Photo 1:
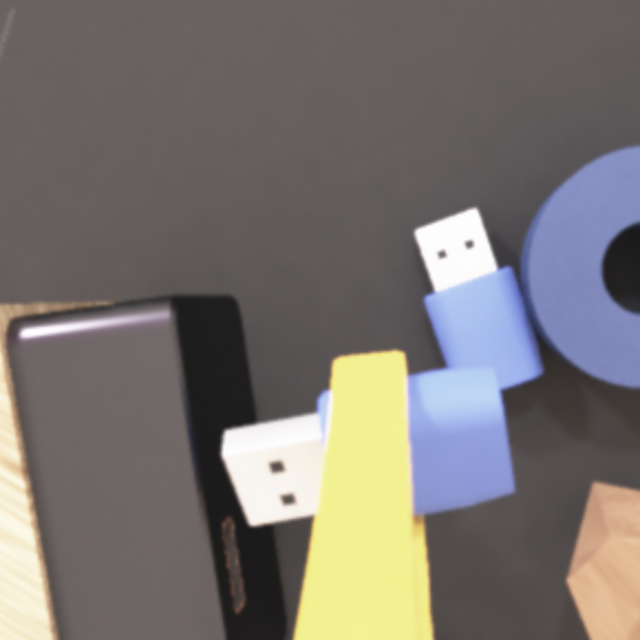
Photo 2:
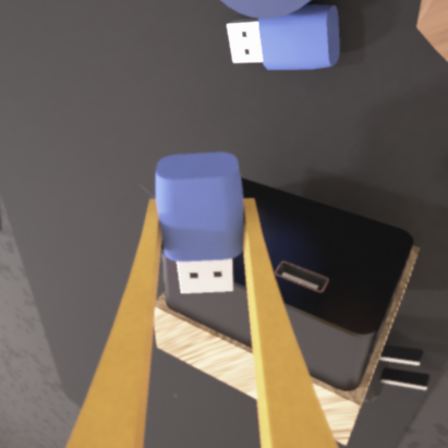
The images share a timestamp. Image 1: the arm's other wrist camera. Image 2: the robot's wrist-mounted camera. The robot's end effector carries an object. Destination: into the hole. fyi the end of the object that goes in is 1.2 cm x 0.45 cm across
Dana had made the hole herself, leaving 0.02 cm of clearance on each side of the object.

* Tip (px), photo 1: (237, 479)
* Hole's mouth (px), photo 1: (233, 564)
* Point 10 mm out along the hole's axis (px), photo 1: (301, 556)
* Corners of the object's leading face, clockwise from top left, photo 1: (224, 429), (251, 502), (249, 527), (221, 454)
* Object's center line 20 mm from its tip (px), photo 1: (399, 449)
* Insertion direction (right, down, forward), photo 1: [-0.99, 0.12, 0.08]
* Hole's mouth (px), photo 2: (301, 276)
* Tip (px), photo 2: (207, 285)
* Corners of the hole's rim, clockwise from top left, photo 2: (283, 262), (327, 279), (320, 291), (275, 273)
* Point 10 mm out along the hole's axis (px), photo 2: (305, 247)
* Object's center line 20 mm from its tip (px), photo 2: (201, 217)
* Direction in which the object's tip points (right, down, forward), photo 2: [0.06, 0.80, 0.60]
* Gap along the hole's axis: 7.3 mm
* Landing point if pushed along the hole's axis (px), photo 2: (207, 306)
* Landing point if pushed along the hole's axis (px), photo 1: (178, 486)

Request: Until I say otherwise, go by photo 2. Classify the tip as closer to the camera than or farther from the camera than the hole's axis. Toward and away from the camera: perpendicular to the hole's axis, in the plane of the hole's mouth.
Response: Closer

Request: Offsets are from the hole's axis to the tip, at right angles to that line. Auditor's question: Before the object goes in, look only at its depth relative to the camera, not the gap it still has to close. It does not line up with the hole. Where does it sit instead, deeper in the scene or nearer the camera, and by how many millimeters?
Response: Nearer the camera, 12.8 mm

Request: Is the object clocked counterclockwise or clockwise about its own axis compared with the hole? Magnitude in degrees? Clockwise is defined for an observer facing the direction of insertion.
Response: 32° counterclockwise

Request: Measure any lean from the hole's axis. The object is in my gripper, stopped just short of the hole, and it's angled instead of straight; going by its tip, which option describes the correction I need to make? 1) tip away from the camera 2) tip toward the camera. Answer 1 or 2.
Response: 1

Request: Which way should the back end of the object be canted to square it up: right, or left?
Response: It should be canted right.

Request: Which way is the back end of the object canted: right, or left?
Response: It's canted left.
